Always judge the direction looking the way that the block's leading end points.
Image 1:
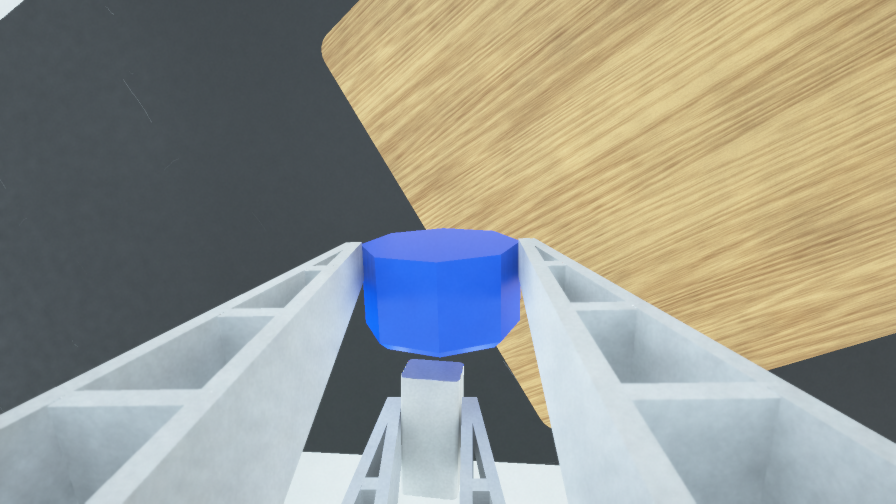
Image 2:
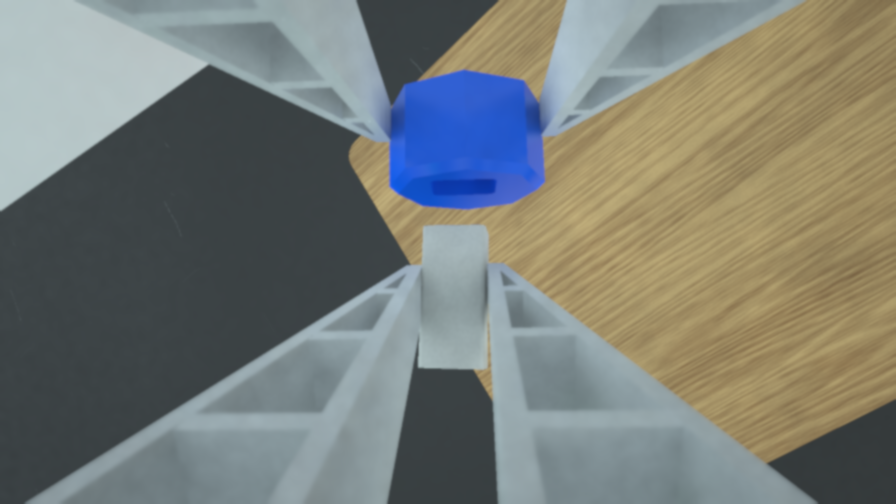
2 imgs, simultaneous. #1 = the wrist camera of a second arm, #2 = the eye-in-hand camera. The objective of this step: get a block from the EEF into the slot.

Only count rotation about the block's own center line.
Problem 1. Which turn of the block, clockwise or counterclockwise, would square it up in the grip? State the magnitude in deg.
5° clockwise

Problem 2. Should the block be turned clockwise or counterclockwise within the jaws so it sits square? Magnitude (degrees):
5° clockwise
